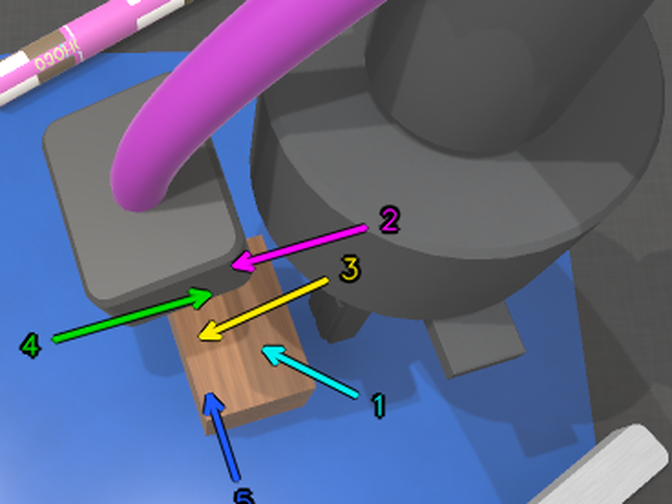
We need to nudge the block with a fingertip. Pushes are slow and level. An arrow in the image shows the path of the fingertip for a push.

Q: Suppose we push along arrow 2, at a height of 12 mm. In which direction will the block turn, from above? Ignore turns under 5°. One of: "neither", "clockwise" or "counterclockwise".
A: counterclockwise
